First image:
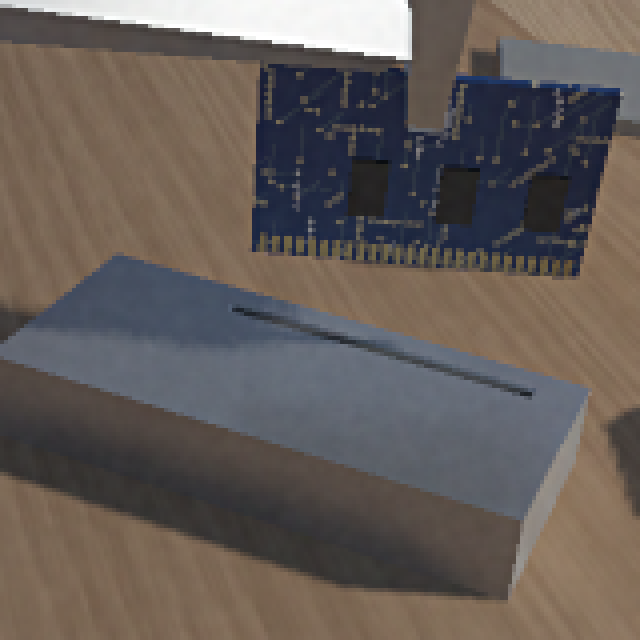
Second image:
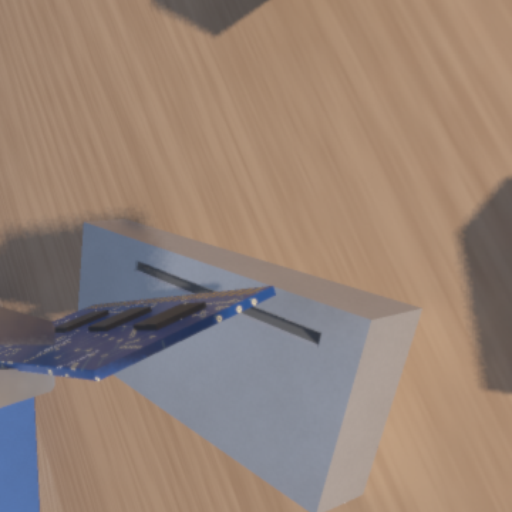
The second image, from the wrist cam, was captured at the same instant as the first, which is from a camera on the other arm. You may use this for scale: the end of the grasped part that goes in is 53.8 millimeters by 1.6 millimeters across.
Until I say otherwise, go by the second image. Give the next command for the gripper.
Swing the grasped part's rear end 11.7 degrees toward the top of the picture, pivoting on its leading end. Roll it 21.2 degrees clockwise, as seen from its rear end. Shift the grasped part 0.6 mm toward the bottom of the picture and 4.4 mm further from the camera. Then slide it straight in.
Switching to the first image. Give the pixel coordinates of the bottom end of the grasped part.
(415, 263)
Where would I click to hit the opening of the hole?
(377, 348)
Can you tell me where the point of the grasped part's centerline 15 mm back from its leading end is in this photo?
(425, 189)
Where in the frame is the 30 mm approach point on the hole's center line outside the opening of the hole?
(398, 187)
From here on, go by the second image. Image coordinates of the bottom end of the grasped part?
(166, 300)
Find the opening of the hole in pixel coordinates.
(210, 296)
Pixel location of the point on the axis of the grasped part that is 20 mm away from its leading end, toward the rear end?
(87, 335)
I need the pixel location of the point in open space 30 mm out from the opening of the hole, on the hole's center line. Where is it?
(99, 314)
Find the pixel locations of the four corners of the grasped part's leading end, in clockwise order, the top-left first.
(96, 304), (270, 285), (273, 295), (98, 310)
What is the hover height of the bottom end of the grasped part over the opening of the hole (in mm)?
16.4
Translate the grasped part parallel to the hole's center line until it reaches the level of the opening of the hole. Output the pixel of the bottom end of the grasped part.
(225, 291)
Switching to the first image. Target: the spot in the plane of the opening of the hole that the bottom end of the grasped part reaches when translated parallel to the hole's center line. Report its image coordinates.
(403, 348)
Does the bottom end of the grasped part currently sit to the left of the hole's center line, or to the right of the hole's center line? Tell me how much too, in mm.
4.3 mm right
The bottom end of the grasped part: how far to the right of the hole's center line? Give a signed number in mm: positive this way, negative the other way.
4.3
